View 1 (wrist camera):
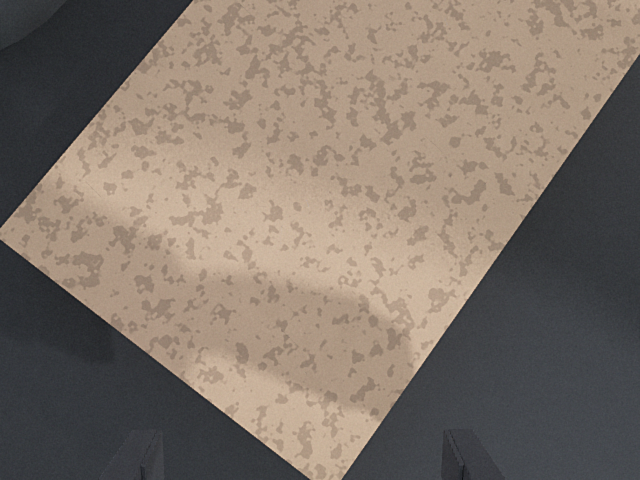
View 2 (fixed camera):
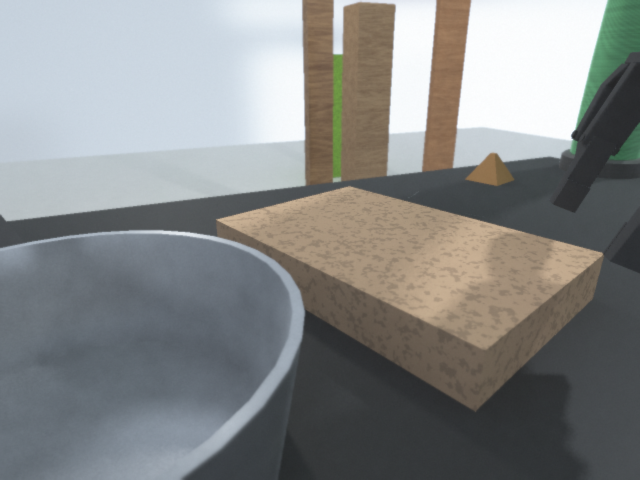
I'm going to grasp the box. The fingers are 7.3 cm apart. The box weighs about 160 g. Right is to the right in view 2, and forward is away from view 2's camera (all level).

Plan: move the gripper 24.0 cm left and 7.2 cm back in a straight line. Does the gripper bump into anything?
Yes.
